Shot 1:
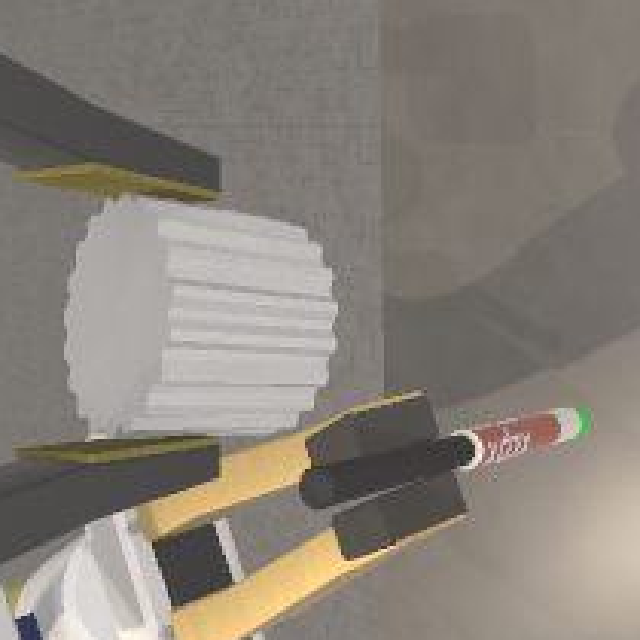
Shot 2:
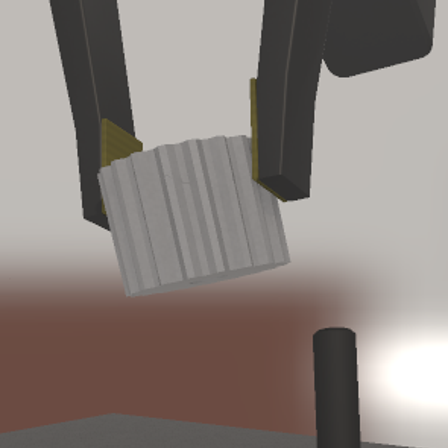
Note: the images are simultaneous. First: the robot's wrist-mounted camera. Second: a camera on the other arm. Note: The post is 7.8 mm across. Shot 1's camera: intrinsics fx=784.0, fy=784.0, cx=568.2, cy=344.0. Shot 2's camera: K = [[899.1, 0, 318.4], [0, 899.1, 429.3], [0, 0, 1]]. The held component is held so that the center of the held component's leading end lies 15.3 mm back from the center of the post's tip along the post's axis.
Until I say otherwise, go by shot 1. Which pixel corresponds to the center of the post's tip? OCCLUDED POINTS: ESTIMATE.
(313, 488)
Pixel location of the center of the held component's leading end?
(274, 327)
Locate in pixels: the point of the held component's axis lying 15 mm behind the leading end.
(178, 319)
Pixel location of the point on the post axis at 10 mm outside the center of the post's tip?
(274, 499)
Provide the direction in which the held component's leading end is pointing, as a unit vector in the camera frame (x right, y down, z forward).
[0.61, 0.06, 0.79]
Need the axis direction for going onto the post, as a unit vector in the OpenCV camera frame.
[0.35, 0.00, 0.94]
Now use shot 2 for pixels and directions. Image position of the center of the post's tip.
(334, 331)
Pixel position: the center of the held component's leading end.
(209, 279)
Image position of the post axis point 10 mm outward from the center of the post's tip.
(331, 277)
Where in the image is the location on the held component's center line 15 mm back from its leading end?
(192, 204)
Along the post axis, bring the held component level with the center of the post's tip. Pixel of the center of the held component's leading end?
(211, 354)
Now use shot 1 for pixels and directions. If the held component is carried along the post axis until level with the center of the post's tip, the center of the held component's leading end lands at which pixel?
(335, 329)
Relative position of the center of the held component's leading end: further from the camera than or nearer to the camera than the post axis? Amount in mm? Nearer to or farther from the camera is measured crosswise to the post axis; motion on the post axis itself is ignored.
nearer, 8 mm
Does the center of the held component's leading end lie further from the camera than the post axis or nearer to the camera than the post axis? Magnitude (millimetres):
nearer, 8 mm
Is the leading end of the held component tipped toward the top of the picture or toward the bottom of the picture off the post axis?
down
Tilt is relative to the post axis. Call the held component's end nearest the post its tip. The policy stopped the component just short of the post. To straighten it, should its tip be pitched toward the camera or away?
Its tip should be pitched away from the camera.
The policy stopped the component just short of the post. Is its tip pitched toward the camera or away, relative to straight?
Its tip is pitched toward the camera.
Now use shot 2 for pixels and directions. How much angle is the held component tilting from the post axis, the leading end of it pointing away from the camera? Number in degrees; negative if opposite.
14
